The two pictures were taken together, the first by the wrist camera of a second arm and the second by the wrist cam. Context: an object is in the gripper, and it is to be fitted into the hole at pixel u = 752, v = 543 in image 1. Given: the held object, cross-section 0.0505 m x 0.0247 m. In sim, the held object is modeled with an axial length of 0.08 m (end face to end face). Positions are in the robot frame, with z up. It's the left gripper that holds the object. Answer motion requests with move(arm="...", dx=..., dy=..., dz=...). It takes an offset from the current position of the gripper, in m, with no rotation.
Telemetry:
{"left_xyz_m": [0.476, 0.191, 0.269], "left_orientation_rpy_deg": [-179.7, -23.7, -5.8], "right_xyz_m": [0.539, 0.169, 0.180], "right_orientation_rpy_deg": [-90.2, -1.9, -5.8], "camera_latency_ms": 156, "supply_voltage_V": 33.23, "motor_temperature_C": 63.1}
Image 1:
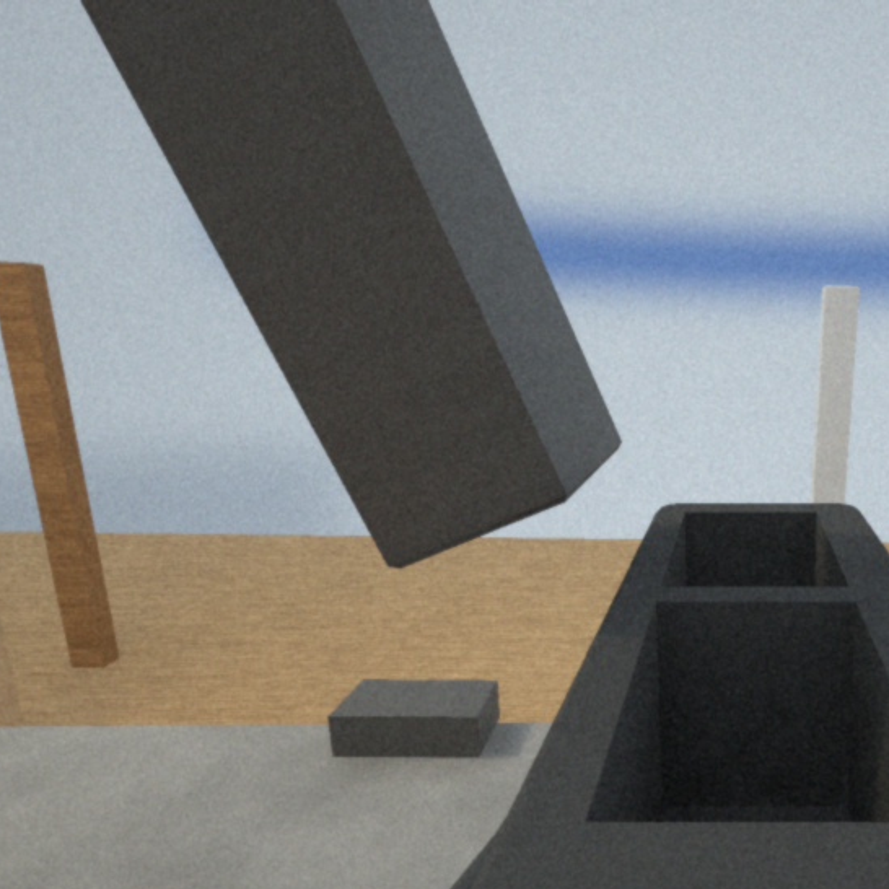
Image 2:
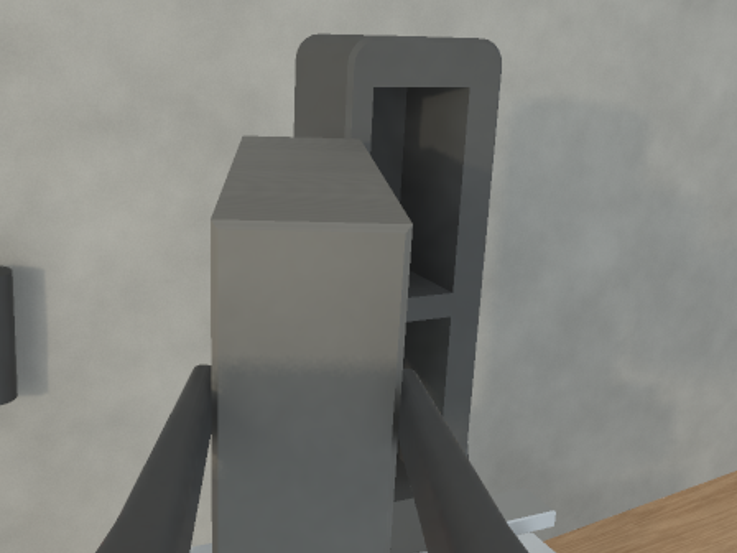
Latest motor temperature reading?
63.1 C
